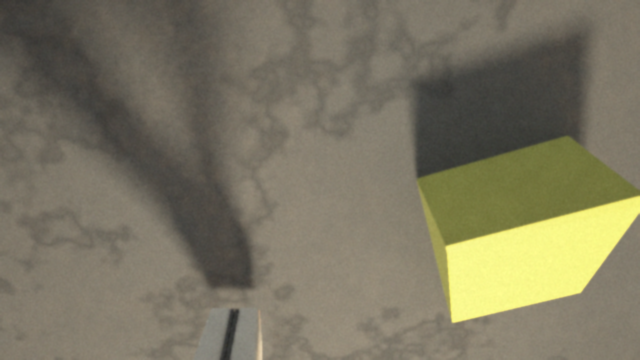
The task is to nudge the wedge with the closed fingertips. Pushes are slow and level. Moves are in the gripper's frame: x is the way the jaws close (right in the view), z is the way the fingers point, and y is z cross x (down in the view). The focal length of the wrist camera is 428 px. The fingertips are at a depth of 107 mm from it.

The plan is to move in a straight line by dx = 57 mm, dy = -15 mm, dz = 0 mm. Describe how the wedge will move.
It slides, and turns counterclockwise by about 10° (seen from above).

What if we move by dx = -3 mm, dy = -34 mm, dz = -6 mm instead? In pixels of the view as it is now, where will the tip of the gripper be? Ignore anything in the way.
(204, 234)

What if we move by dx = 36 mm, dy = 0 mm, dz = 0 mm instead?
(379, 329)

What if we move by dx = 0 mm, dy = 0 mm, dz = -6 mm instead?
(233, 350)
